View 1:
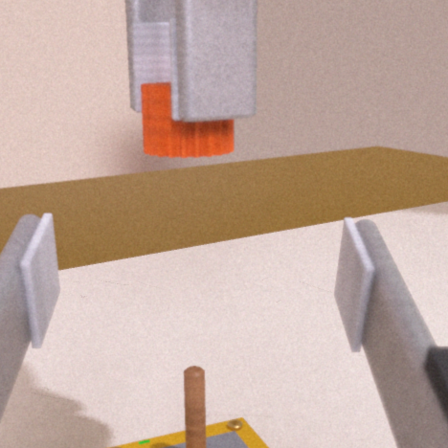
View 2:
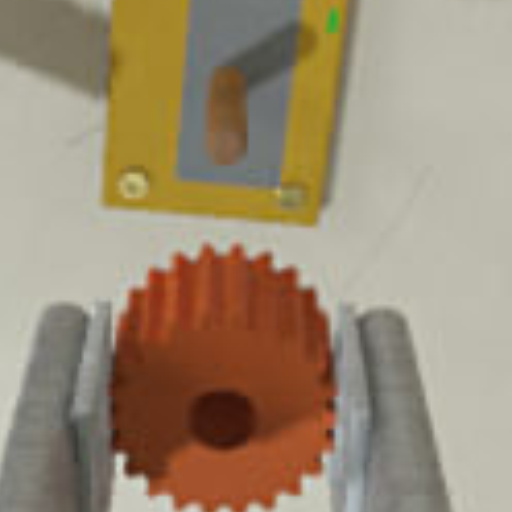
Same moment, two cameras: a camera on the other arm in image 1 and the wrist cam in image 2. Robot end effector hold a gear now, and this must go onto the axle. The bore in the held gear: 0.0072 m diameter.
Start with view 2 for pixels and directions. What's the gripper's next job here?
It's lined up and straight, so guide it straight on.
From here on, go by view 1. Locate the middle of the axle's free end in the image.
(194, 369)
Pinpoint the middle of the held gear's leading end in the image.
(189, 150)
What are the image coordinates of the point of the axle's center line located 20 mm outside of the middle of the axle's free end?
(192, 305)
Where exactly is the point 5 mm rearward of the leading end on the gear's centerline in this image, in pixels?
(188, 131)
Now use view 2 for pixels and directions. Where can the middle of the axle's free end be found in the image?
(226, 146)
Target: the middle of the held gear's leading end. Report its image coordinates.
(223, 342)
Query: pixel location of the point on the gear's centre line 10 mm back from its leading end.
(223, 386)
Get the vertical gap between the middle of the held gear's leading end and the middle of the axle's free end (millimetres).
63.5
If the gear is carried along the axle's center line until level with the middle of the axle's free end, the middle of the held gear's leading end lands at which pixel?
(226, 146)
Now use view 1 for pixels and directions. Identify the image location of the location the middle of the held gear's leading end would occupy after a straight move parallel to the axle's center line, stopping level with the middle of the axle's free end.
(194, 369)
